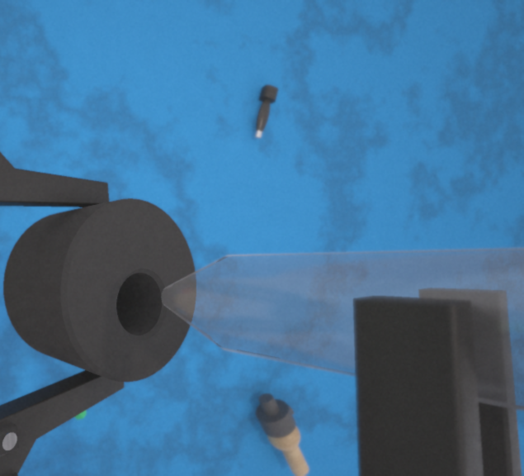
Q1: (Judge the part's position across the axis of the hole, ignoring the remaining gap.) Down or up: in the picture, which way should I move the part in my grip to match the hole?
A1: down
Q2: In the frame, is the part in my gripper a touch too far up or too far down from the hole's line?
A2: up
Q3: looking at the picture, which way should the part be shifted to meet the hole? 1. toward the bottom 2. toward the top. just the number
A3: 1
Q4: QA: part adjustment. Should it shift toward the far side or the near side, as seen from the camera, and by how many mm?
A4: Far side, 18 mm
